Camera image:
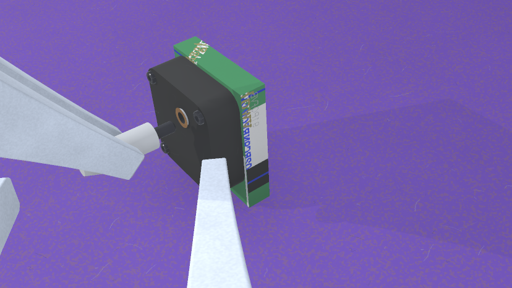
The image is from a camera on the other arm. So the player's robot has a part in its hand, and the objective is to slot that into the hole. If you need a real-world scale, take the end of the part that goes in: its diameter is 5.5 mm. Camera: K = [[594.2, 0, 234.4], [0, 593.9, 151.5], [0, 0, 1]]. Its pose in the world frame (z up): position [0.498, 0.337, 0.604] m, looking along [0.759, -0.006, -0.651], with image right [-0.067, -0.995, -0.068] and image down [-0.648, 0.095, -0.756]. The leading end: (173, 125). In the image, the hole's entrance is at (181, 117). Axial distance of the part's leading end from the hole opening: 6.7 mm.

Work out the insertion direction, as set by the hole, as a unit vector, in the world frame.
[0.53, -0.85, 0.00]
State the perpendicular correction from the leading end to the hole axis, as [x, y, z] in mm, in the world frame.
[3.8, 2.3, -1.4]
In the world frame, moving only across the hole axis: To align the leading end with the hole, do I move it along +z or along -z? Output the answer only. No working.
-z
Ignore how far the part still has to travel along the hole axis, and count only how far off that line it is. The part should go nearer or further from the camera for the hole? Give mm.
Further, 4 mm.
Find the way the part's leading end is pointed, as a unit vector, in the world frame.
[0.53, -0.85, -0.03]
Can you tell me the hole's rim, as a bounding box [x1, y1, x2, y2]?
[178, 112, 184, 123]
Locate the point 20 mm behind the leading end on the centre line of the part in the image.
(134, 143)
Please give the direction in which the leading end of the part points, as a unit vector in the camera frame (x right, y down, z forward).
[0.81, -0.40, 0.43]
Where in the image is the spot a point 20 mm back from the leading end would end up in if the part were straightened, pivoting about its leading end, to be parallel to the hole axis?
(134, 144)
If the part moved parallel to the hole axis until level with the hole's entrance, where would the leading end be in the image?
(186, 119)
